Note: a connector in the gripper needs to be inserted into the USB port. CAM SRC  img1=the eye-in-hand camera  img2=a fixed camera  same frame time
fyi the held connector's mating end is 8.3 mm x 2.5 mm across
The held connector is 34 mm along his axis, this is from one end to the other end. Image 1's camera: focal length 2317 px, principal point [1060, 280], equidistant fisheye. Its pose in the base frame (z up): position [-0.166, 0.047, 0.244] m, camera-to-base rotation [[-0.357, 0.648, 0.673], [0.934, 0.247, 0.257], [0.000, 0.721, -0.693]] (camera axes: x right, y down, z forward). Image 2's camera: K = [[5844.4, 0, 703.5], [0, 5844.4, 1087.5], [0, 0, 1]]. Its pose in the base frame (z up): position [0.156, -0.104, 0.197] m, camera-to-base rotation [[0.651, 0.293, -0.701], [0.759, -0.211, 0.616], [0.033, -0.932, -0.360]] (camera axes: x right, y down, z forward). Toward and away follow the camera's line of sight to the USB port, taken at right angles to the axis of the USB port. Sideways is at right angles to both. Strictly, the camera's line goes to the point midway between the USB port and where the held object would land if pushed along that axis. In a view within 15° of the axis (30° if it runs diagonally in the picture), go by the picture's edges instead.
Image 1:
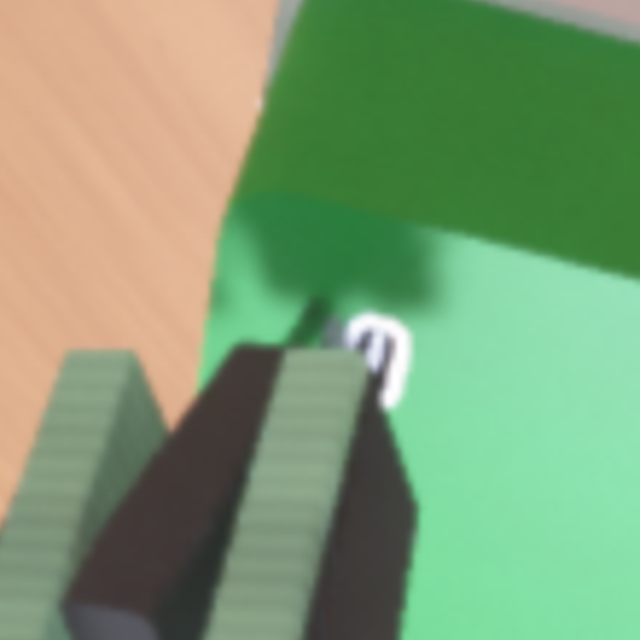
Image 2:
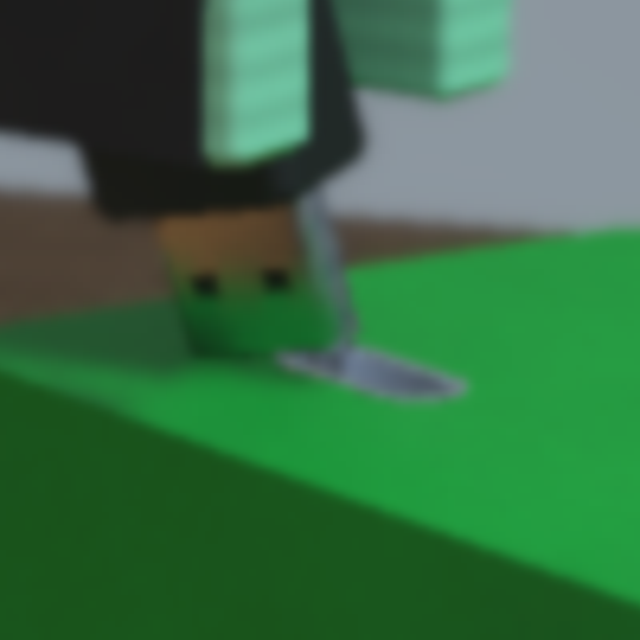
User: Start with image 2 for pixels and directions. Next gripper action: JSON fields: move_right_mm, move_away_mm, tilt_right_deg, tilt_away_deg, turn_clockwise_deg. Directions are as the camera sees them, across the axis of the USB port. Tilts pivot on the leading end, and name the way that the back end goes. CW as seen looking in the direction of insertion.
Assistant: {"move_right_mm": 4.0, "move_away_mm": -0.1, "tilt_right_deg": 15, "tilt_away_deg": 2, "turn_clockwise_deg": 21}
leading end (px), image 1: [332, 342]
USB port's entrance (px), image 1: [372, 364]
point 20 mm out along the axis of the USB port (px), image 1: [316, 587]
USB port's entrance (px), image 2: [371, 372]
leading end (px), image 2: [276, 347]
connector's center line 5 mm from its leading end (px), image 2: [246, 234]
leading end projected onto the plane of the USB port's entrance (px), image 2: [276, 370]
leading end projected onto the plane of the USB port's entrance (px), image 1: [335, 332]
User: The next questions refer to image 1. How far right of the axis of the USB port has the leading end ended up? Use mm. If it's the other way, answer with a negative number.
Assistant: -3
